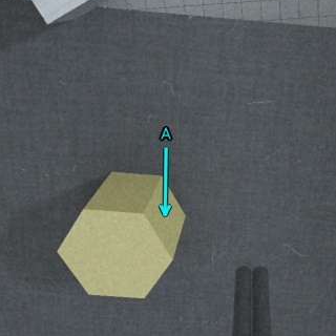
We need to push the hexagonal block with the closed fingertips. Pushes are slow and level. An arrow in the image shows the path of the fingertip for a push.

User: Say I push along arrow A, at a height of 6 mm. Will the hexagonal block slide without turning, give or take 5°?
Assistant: No.

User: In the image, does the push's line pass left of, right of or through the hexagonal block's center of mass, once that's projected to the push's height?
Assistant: Right of it

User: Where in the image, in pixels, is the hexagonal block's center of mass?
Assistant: (127, 232)

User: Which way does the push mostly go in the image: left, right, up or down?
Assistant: down

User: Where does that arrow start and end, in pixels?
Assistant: From (166, 148) to (165, 214)
